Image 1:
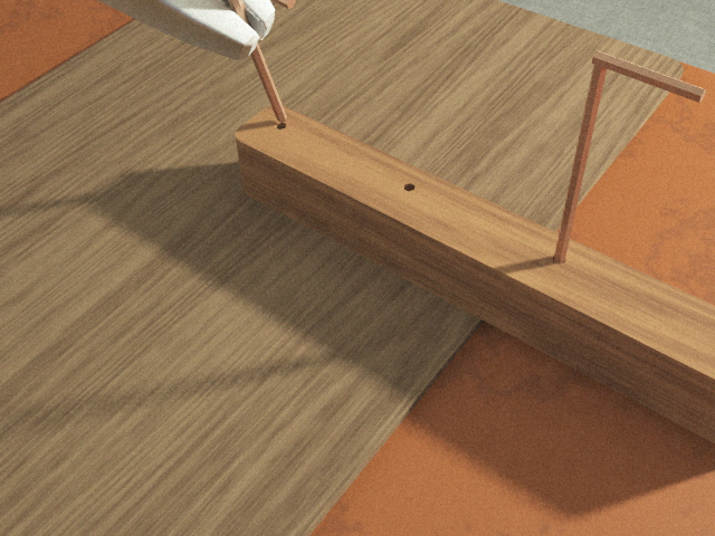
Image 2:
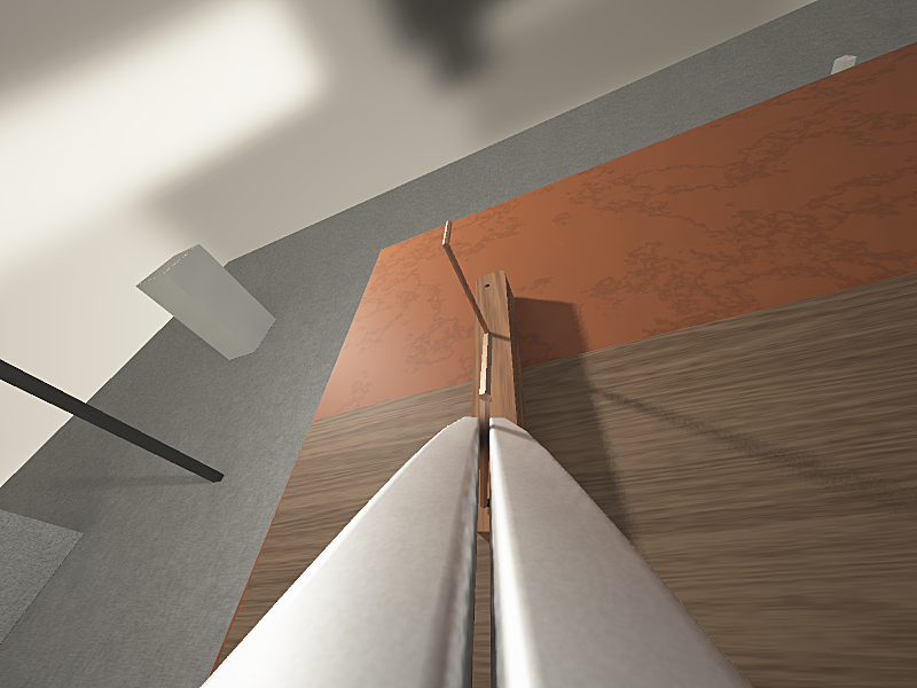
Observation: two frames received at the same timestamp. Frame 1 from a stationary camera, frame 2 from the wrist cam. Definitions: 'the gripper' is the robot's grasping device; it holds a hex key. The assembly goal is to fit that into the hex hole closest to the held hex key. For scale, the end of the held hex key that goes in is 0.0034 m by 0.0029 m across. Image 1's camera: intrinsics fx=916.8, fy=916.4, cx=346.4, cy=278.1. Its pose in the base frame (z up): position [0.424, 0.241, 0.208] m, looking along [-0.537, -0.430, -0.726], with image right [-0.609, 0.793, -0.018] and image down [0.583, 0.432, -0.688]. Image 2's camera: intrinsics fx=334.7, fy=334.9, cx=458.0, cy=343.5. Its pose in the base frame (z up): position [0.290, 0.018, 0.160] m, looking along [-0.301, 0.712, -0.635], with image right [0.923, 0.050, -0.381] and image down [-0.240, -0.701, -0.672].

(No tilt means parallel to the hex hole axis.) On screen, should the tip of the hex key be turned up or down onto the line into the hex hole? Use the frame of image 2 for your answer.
up
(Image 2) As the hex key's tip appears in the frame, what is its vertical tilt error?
Tip tilted down
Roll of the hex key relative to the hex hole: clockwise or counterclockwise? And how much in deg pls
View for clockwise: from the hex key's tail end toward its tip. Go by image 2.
Can't tell exactly from this view: probably between 22° clockwise and 10° counterclockwise. I'd look again from closer, or from another side.
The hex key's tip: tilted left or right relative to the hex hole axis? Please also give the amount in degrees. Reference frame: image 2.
Left, 20°
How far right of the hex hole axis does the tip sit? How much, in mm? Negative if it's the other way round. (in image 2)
-2.1
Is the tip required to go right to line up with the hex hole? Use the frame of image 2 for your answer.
Yes
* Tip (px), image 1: (282, 118)
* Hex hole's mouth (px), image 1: (280, 125)
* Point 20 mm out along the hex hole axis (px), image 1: (276, 74)
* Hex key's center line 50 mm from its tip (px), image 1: (241, 17)
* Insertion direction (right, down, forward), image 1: [0.02, 0.69, 0.73]
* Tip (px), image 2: (483, 504)
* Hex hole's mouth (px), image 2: (489, 503)
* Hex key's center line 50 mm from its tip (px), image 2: (484, 433)
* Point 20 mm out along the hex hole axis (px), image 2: (472, 483)
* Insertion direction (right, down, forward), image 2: [0.38, 0.67, 0.63]
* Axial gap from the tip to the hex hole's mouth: 1.2 mm
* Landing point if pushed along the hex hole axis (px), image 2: (484, 505)
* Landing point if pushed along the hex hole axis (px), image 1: (282, 121)
